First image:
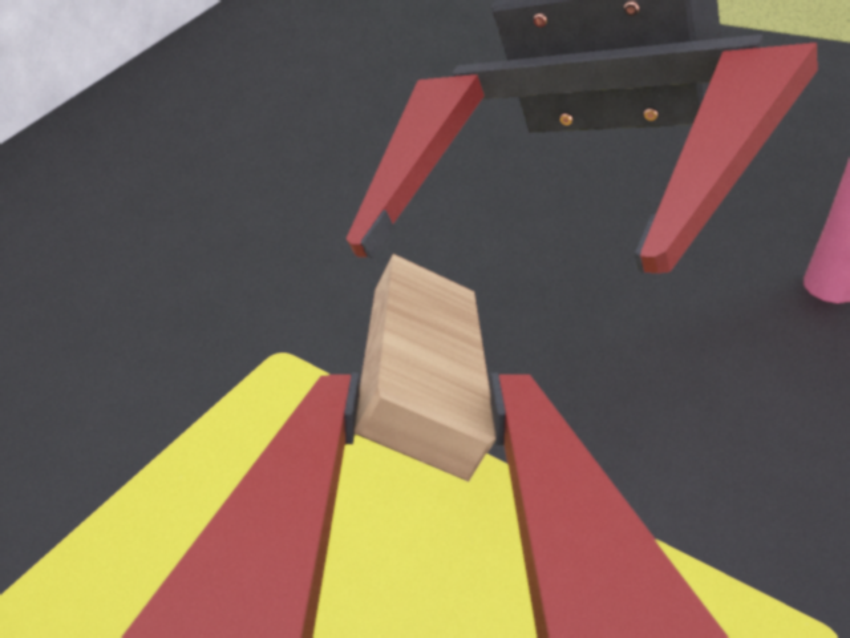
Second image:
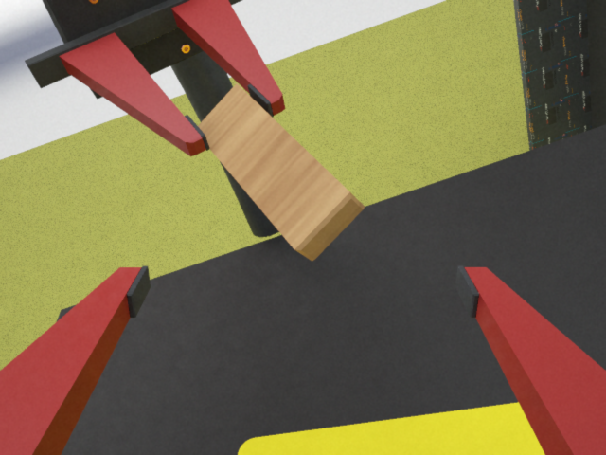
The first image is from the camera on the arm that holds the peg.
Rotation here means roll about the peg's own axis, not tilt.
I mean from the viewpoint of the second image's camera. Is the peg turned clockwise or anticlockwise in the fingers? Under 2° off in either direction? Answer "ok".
anticlockwise

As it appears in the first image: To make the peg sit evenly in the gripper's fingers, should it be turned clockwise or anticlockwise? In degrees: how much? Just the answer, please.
anticlockwise, 26°

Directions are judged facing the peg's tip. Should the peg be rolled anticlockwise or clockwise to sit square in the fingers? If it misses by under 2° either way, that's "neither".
clockwise

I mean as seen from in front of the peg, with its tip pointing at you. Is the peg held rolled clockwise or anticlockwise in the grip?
anticlockwise
